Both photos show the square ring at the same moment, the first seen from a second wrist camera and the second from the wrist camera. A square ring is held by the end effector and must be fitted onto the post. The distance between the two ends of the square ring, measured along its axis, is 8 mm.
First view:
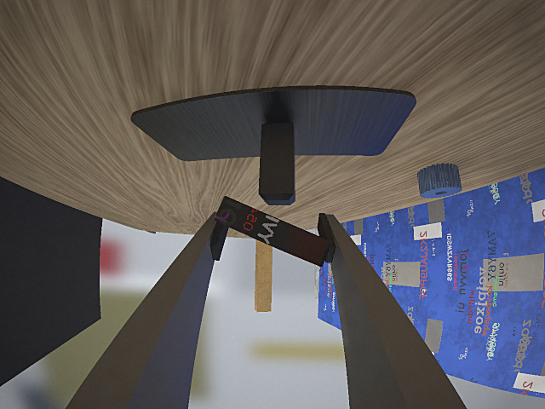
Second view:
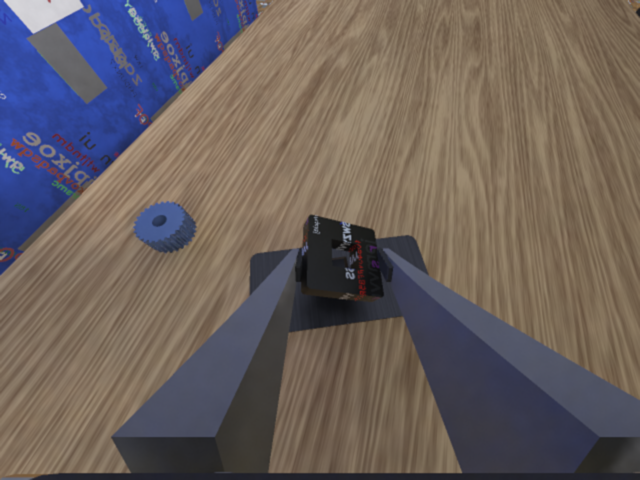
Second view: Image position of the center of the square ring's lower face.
(337, 261)
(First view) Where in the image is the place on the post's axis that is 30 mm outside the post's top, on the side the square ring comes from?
(276, 282)
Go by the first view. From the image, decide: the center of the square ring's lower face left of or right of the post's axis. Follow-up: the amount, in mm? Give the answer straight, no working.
0.0 mm
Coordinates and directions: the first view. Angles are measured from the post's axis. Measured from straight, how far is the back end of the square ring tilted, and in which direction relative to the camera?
3°, away from the camera
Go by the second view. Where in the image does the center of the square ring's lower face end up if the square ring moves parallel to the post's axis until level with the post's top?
(336, 267)
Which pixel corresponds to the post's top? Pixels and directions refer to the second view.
(336, 267)
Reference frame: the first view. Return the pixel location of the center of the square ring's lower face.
(277, 223)
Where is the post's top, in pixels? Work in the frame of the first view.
(277, 202)
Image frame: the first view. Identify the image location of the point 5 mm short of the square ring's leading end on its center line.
(272, 235)
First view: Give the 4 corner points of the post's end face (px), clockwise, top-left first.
(264, 200), (288, 200), (290, 205), (268, 205)
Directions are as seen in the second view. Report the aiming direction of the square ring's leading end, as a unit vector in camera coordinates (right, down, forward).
[-0.38, 0.46, 0.80]
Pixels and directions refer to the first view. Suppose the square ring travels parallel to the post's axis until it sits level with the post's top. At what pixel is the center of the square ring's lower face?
(277, 202)
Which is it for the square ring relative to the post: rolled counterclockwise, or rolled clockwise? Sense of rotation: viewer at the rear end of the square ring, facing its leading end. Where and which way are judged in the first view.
clockwise
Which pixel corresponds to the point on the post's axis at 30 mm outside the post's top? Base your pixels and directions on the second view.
(340, 239)
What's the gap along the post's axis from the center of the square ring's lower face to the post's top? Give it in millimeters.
7.8 mm
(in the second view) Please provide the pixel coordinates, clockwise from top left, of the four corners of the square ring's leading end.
(303, 223), (366, 237), (374, 302), (300, 294)
